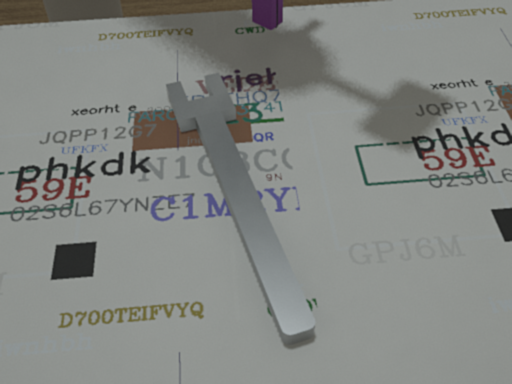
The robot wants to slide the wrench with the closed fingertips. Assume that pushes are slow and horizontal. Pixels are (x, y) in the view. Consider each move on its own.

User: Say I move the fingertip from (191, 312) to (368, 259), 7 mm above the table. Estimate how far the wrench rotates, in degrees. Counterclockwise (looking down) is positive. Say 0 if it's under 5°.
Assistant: 27

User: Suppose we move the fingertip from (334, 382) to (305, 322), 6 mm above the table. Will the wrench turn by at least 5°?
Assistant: No

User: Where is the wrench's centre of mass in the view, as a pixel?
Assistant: (232, 176)

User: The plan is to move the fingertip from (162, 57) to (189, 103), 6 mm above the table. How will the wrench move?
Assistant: It slides along with almost no turn.

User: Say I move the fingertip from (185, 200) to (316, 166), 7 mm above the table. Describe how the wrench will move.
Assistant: It slides, and turns counterclockwise by about 35° (seen from above).

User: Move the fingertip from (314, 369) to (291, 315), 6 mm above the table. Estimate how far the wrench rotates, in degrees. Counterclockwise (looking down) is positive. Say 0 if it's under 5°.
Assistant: 0
